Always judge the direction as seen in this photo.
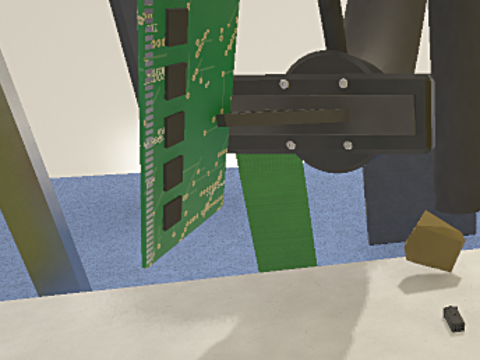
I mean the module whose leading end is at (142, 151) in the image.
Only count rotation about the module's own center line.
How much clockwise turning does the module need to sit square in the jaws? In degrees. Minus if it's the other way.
-19

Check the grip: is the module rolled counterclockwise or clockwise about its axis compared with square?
clockwise

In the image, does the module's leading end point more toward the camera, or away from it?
toward
